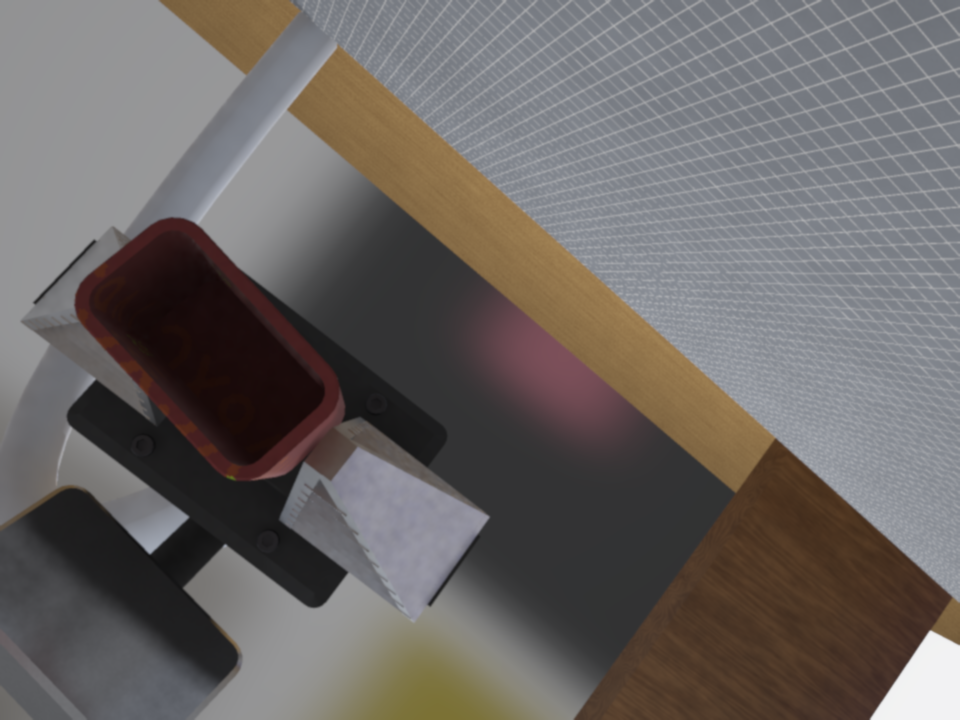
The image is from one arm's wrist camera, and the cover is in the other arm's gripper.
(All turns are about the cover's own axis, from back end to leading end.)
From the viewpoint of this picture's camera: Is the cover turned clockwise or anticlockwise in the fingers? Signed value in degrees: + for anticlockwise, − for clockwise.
-9
